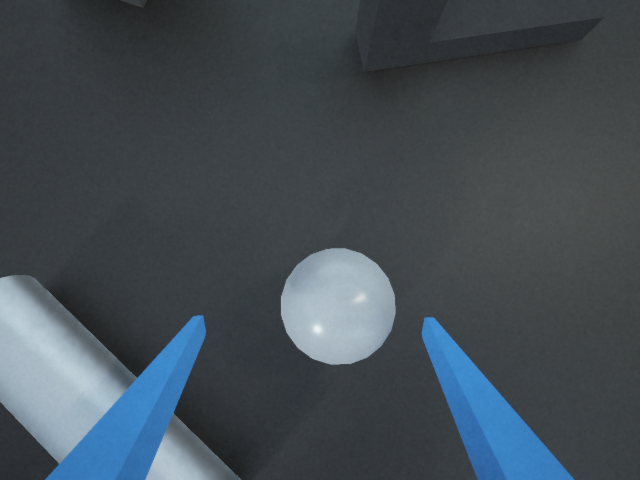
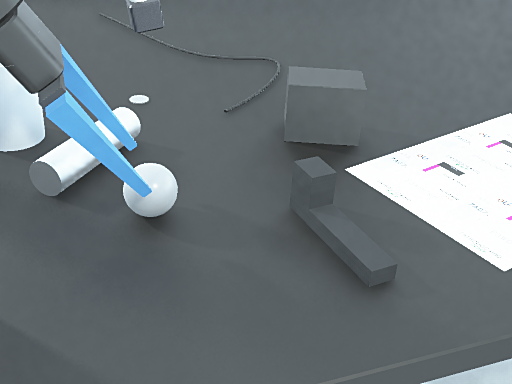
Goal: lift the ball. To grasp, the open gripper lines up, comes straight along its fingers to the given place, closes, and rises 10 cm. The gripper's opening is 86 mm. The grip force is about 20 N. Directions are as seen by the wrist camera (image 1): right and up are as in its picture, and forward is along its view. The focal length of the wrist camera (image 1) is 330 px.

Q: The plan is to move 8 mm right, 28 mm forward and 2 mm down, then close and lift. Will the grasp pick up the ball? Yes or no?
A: Yes
